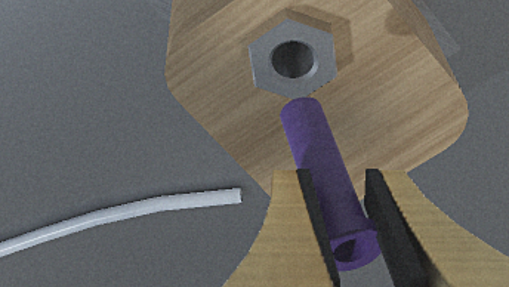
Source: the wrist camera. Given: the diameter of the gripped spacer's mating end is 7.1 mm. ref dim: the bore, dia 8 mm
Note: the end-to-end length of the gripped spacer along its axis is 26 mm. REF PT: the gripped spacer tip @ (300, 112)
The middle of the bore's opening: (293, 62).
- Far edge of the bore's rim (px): (296, 80)
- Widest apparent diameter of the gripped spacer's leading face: 43 px
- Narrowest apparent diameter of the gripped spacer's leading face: 28 px
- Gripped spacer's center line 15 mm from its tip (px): (328, 186)
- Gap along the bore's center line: 18.8 mm
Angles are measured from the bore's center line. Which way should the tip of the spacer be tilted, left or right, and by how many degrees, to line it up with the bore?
Right, 9 degrees
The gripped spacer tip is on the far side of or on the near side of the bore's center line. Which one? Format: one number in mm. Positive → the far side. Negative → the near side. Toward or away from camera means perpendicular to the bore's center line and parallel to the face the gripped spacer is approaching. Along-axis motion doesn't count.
-2.2
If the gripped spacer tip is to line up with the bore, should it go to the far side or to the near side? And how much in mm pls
2.2 mm to the far side
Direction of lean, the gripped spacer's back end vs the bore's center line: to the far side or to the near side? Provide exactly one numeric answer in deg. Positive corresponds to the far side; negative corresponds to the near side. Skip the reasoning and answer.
14
